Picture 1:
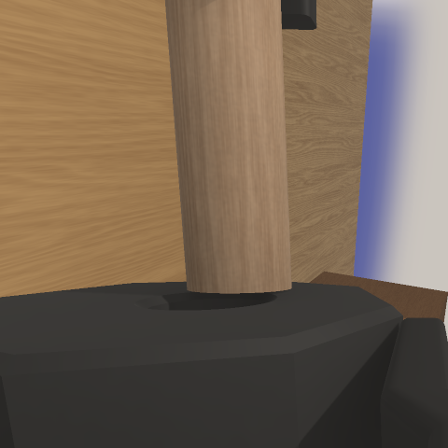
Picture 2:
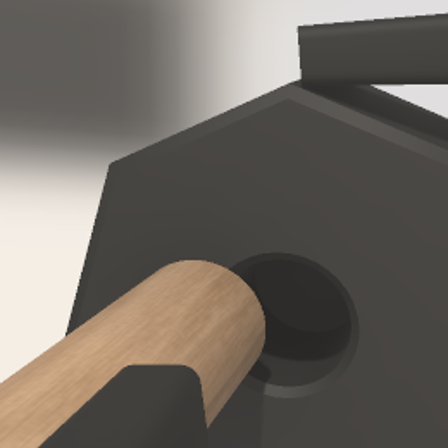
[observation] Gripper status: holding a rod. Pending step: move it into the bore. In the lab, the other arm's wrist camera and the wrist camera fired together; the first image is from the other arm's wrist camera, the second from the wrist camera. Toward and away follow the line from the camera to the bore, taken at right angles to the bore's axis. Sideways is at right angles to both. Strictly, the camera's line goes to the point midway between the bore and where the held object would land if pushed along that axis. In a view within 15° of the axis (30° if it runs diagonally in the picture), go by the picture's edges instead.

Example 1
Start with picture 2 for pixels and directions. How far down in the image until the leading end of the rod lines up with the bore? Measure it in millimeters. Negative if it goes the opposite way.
0.8

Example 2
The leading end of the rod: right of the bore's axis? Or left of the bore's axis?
Left

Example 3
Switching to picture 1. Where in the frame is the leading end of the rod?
(241, 288)

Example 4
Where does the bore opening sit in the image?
(209, 299)

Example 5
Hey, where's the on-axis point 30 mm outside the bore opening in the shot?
(192, 109)

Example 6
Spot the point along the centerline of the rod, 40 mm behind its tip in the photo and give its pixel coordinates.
(228, 62)

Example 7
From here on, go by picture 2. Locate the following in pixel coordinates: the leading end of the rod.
(200, 323)

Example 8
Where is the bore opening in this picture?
(282, 327)

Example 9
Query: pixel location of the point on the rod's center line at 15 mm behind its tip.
(166, 358)

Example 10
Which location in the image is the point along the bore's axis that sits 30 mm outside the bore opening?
(236, 406)

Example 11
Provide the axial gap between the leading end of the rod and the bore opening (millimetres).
0.4 mm

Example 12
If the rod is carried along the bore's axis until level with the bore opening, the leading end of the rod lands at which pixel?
(201, 322)

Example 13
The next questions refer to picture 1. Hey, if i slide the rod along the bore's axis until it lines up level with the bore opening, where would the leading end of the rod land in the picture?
(241, 290)
